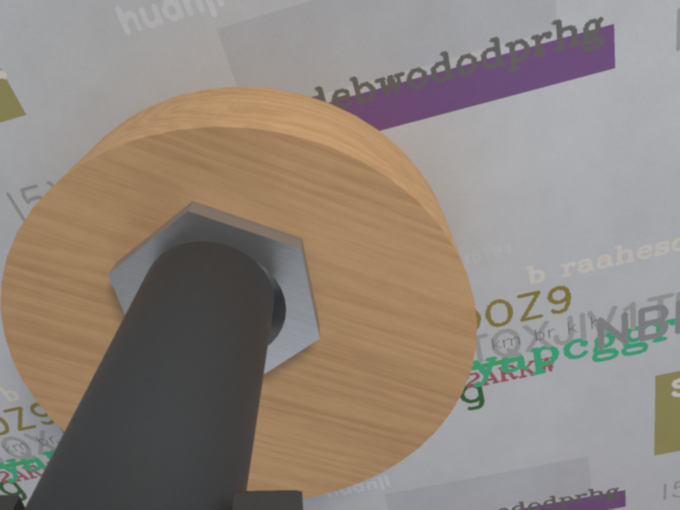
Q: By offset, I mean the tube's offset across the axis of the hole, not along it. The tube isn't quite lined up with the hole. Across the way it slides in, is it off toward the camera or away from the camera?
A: toward
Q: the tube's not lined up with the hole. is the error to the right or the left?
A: to the left
